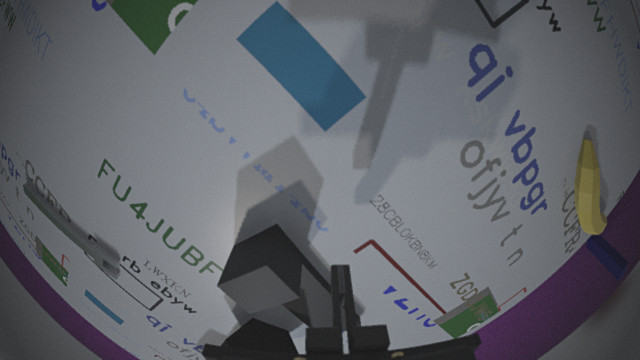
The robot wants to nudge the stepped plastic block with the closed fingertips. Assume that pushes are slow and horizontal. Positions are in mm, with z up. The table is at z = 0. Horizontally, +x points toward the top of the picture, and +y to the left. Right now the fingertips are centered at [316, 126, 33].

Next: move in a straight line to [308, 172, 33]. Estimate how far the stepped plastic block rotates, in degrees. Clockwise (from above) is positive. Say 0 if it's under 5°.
-21

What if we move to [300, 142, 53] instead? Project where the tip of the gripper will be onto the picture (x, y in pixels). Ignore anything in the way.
[307, 319]

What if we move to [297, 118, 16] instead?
[348, 272]

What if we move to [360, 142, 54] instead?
[302, 225]
